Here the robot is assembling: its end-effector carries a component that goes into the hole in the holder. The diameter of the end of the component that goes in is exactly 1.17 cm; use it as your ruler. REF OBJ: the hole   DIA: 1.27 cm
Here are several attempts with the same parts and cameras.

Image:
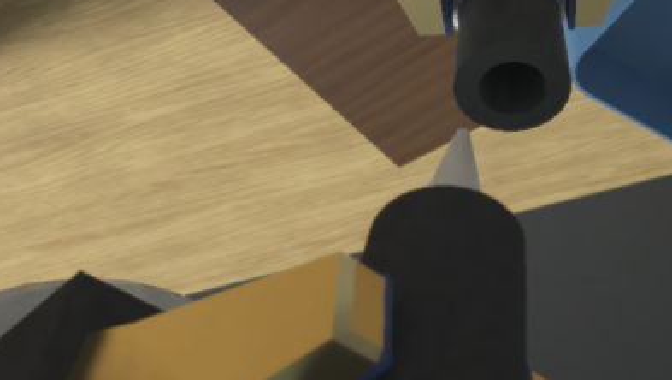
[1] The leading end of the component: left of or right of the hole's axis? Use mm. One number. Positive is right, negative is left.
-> -8.7
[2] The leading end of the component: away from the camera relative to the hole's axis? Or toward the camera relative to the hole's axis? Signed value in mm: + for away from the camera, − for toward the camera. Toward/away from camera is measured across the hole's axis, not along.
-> -0.4
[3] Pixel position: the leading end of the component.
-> (462, 133)
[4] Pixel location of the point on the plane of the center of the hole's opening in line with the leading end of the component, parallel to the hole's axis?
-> (465, 87)
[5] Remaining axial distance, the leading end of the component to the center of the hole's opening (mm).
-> 11.5 mm

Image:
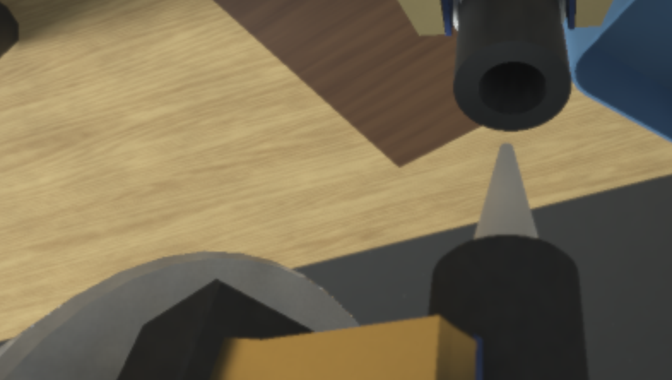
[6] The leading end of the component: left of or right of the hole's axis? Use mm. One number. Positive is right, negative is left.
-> -1.5
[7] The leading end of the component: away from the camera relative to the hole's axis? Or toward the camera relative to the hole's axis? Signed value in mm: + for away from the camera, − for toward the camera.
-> 4.1
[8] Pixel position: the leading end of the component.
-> (506, 147)
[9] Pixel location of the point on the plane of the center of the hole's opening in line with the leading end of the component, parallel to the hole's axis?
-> (505, 105)
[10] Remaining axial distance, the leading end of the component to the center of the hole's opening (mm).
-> 10.3 mm

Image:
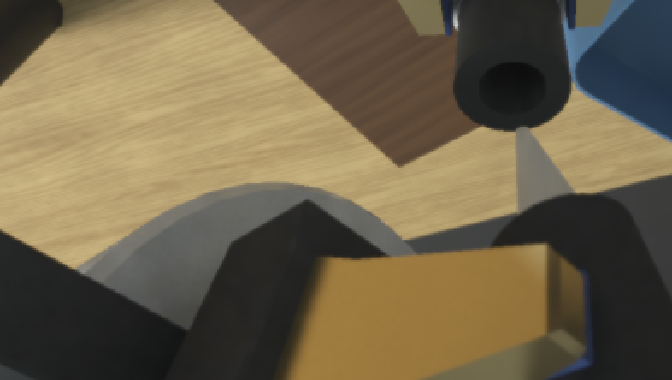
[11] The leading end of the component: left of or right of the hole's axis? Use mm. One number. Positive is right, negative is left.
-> 1.3
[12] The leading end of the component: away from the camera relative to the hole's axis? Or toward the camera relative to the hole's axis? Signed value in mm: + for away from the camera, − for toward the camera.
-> -1.0
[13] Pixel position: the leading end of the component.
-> (522, 131)
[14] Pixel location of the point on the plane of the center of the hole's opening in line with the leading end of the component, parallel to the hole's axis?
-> (519, 83)
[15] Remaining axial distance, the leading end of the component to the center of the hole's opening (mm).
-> 11.9 mm

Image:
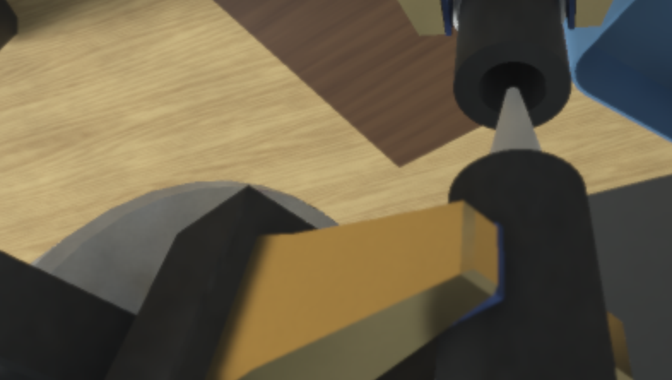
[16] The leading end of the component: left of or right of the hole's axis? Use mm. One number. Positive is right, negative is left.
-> 0.0
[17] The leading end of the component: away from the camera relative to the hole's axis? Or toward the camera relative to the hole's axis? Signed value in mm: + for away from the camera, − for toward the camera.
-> 0.0
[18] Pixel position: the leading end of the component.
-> (513, 92)
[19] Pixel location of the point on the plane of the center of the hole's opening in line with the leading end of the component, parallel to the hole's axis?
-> (512, 88)
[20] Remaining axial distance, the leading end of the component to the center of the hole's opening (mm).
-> 1.0 mm

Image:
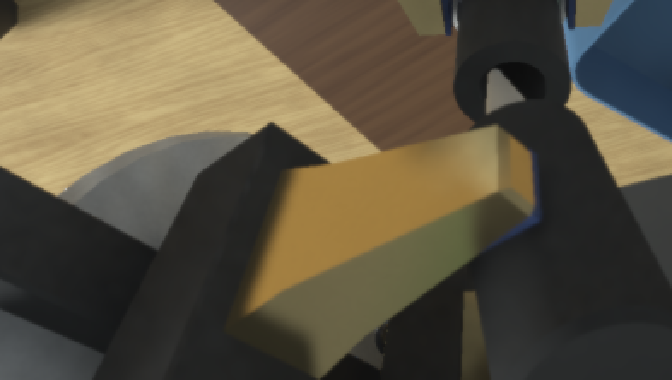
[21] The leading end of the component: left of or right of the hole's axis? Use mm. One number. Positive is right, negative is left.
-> -3.2
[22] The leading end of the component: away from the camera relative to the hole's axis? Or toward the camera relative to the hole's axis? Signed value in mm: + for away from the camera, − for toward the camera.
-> -3.7
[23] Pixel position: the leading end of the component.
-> (494, 75)
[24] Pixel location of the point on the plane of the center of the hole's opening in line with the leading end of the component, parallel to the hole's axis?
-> (494, 73)
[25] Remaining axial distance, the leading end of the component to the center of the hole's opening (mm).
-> 0.4 mm

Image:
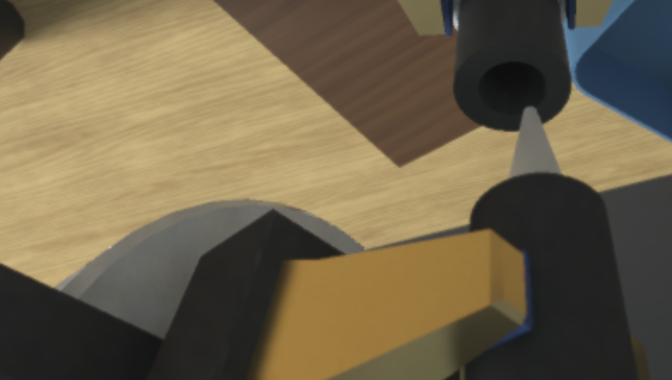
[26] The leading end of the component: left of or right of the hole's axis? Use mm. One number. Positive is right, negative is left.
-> 2.9
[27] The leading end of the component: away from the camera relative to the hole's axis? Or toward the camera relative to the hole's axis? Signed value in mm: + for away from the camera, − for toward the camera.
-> 3.6
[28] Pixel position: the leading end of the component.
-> (530, 111)
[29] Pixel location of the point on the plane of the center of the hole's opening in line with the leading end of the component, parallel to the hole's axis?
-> (529, 102)
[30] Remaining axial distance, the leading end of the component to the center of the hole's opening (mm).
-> 2.4 mm

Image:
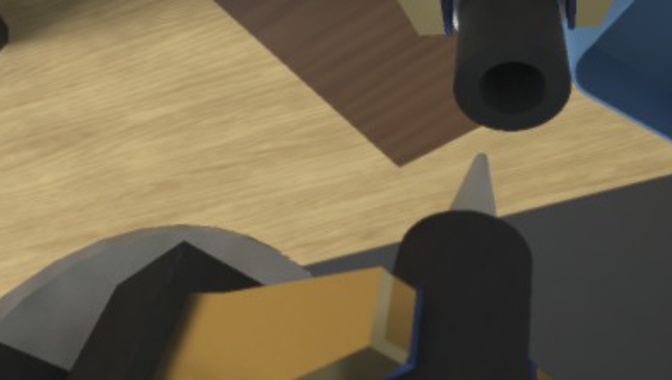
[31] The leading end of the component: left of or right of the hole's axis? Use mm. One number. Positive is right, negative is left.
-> -6.0
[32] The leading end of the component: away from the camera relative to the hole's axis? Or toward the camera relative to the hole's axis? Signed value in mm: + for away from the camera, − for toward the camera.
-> 13.4
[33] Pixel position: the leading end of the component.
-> (481, 157)
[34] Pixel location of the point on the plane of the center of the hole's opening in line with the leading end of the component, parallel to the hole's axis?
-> (481, 141)
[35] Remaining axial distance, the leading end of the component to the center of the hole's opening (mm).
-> 4.0 mm

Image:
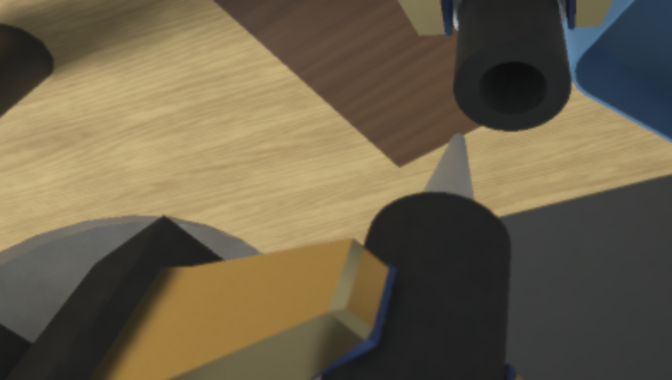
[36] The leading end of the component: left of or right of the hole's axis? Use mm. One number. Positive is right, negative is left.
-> -9.6
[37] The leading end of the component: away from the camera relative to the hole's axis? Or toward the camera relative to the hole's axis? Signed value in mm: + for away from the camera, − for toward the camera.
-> 5.6
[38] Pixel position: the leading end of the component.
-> (458, 138)
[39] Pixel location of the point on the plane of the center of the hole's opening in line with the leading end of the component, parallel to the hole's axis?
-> (460, 111)
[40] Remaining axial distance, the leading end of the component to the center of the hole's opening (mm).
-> 6.8 mm
